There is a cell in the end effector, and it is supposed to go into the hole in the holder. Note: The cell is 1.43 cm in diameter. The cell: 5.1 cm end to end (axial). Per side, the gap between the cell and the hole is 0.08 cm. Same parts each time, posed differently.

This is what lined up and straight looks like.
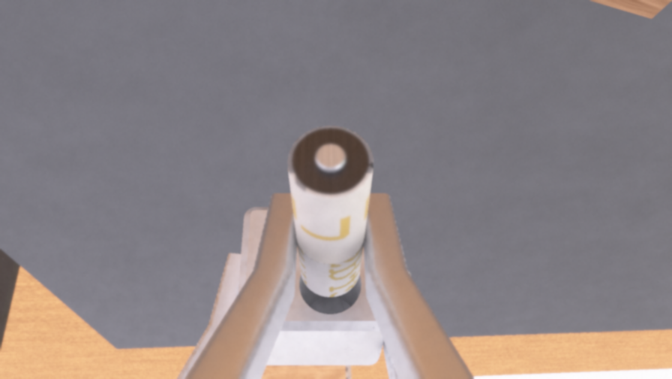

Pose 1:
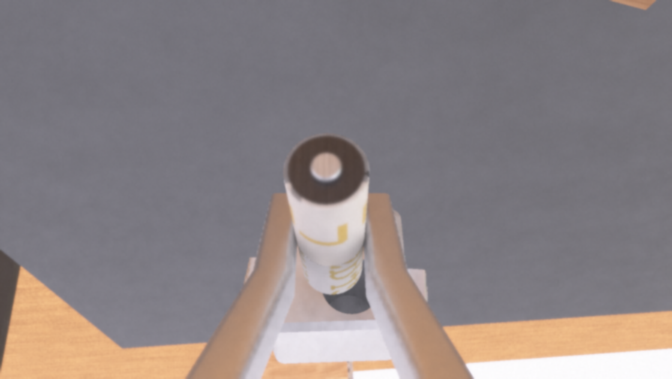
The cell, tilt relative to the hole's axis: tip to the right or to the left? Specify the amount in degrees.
1° right
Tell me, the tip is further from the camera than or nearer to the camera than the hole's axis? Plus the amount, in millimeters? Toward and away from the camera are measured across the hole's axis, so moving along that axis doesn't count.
1 mm nearer
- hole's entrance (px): (351, 284)
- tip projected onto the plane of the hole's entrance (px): (332, 287)
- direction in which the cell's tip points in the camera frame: [0.02, 0.44, 0.90]

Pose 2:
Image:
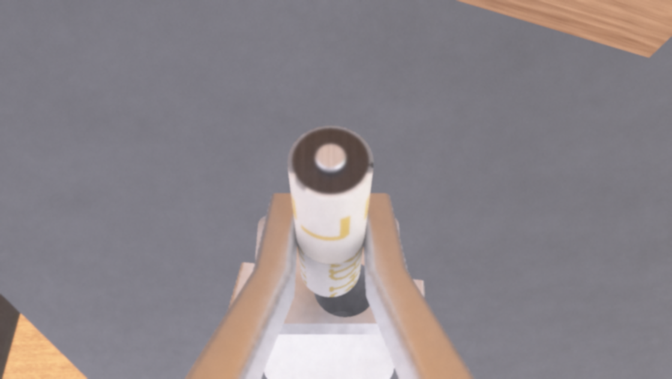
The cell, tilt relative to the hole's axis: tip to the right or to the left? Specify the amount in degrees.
0°
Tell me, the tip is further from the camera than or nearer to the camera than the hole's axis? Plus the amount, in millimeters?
0 mm
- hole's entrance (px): (344, 287)
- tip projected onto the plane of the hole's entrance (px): (330, 287)
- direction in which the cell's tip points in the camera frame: [-0.01, 0.48, 0.88]

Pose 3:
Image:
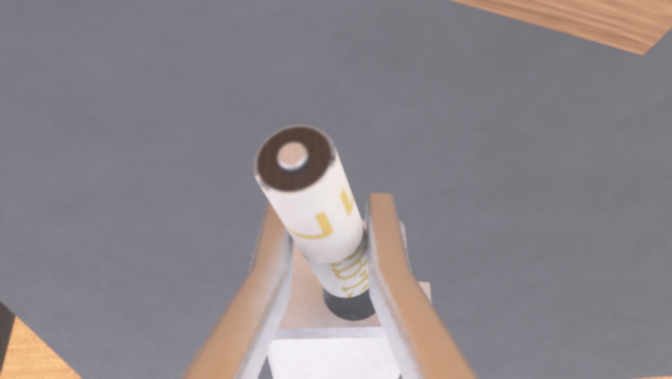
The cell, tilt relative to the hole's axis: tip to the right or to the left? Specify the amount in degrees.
11° right
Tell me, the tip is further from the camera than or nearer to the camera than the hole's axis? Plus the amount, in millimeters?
0 mm
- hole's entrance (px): (353, 291)
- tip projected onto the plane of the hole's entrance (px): (346, 292)
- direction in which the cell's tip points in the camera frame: [0.20, 0.49, 0.85]

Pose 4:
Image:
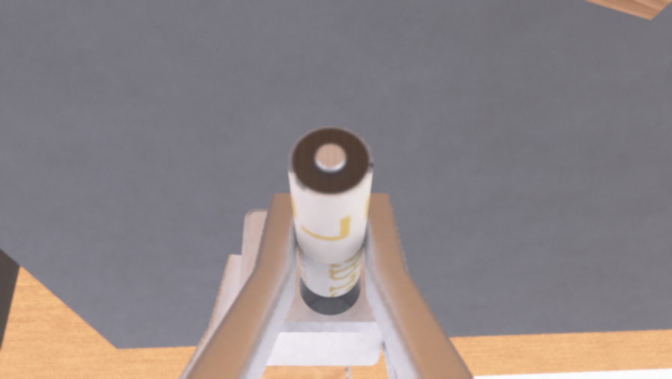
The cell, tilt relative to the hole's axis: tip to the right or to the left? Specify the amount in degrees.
0°
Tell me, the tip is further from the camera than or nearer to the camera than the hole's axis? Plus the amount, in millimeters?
0 mm
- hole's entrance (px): (330, 284)
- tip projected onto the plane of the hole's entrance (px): (330, 285)
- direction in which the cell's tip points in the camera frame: [-0.01, 0.48, 0.88]

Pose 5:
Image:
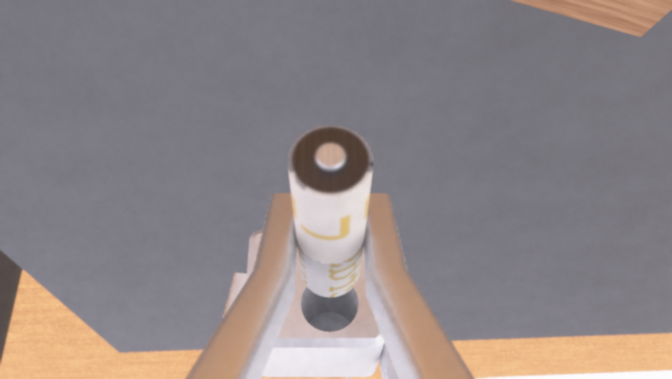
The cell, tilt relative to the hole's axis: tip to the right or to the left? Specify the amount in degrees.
0°
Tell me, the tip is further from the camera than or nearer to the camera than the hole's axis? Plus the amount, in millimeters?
1 mm further
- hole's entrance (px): (329, 303)
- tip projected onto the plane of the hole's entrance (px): (330, 301)
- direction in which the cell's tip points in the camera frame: [-0.01, 0.49, 0.87]
